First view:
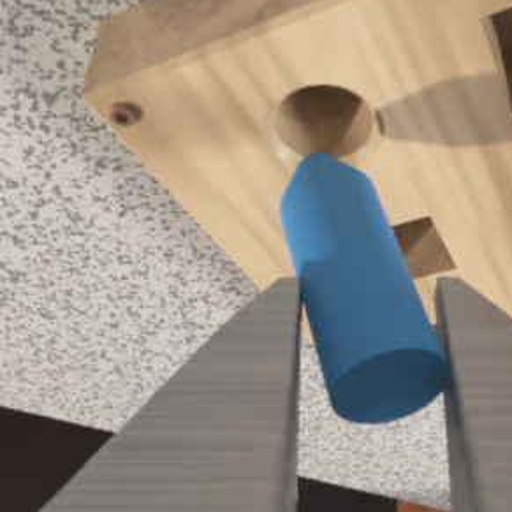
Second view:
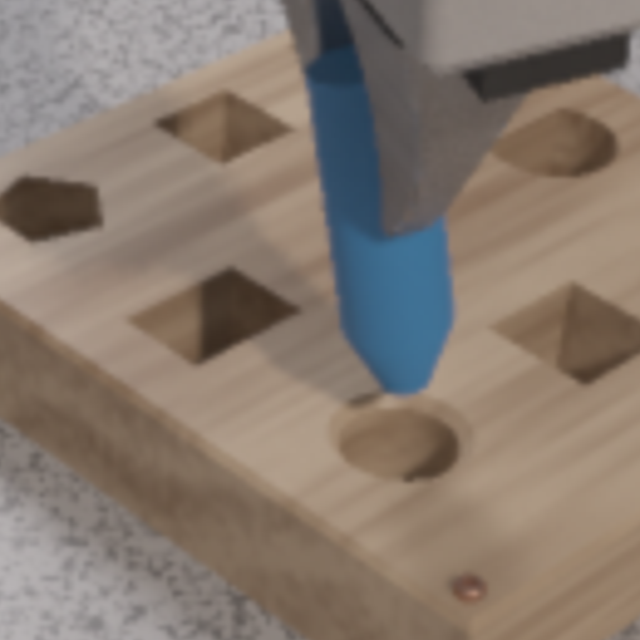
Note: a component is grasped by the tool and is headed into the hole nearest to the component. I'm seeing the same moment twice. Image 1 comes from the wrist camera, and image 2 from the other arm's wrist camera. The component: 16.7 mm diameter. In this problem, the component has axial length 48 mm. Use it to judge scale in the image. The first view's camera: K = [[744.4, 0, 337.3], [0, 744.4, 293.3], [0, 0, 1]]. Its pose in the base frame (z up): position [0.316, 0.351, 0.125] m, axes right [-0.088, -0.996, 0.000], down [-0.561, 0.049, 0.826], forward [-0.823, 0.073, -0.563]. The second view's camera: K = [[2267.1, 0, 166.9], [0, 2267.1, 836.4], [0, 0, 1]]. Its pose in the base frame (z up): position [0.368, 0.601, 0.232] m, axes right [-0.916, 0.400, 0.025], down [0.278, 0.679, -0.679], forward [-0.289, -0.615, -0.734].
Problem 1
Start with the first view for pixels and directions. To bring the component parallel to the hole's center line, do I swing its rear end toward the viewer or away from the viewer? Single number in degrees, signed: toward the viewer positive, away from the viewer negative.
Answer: -8.6

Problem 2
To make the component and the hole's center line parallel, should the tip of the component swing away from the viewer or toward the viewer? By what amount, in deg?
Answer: 8.6 degrees toward

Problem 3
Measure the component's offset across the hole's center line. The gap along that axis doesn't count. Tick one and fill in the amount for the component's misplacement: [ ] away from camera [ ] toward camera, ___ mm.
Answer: Toward camera, 0.8 mm

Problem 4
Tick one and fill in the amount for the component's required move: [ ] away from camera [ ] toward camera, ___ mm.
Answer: Away from camera, 0.8 mm

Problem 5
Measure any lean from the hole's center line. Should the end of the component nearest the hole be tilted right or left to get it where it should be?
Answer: right

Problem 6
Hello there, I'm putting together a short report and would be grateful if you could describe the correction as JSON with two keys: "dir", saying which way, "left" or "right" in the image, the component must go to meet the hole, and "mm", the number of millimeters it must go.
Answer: {"dir": "right", "mm": 1.3}

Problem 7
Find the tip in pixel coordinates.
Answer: (315, 169)

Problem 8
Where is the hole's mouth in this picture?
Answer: (323, 131)

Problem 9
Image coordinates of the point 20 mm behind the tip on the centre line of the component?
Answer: (342, 245)

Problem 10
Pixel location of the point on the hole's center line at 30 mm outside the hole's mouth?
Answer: (321, 261)

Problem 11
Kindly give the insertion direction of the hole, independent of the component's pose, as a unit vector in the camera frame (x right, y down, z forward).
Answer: [0.00, -0.83, 0.56]

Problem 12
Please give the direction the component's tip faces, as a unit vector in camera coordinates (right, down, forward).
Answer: [-0.23, -0.72, 0.66]

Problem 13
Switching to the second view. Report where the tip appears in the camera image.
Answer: (406, 384)

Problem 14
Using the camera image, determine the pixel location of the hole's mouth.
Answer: (401, 434)

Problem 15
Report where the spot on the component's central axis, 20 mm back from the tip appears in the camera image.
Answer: (390, 257)

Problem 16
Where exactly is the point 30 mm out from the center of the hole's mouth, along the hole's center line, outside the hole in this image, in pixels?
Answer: (422, 263)

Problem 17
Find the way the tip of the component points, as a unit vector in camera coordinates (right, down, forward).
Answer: [0.18, 0.78, 0.60]

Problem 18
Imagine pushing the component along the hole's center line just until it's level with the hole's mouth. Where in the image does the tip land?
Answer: (399, 440)

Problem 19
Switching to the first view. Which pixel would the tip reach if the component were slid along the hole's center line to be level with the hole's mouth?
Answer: (316, 128)
